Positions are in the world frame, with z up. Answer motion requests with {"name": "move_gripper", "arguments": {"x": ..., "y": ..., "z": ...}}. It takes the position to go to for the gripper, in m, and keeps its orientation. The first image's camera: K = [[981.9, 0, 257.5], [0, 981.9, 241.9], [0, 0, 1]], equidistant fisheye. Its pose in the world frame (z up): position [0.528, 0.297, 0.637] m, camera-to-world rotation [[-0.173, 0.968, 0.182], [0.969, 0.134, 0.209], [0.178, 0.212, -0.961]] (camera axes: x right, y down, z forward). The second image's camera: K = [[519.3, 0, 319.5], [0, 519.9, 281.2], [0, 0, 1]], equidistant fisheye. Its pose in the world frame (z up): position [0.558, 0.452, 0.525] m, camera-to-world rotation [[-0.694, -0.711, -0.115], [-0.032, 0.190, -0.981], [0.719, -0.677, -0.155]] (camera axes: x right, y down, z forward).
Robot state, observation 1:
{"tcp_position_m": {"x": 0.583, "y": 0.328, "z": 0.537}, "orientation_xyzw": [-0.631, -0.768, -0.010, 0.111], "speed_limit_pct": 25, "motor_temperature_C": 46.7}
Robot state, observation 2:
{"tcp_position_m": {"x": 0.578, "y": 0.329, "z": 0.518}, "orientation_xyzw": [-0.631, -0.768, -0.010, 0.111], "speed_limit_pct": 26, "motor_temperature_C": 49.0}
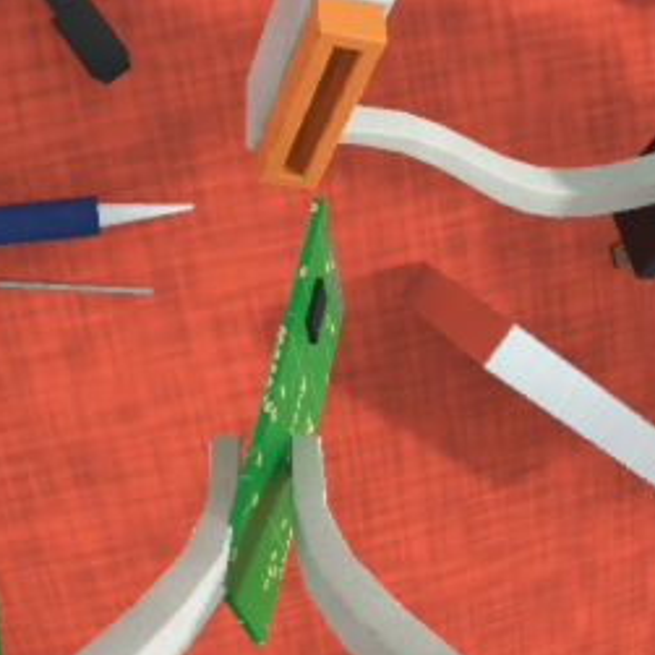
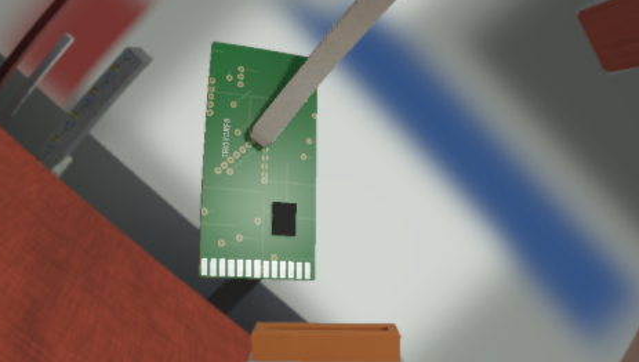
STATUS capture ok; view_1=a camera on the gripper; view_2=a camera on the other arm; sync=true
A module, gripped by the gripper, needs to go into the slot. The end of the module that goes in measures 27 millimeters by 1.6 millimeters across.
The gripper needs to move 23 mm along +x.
{"name": "move_gripper", "arguments": {"x": 0.601, "y": 0.329, "z": 0.518}}
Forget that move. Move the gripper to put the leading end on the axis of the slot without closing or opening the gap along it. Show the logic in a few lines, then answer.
Now at {"x": 0.578, "y": 0.329, "z": 0.518}
Move by {"x": -0.011, "y": -0.006, "z": 0.011}
x: 0.578 - 0.011 = 0.567
y: 0.329 - 0.006 = 0.323
z: 0.518 + 0.011 = 0.529
Final answer: {"name": "move_gripper", "arguments": {"x": 0.567, "y": 0.323, "z": 0.529}}
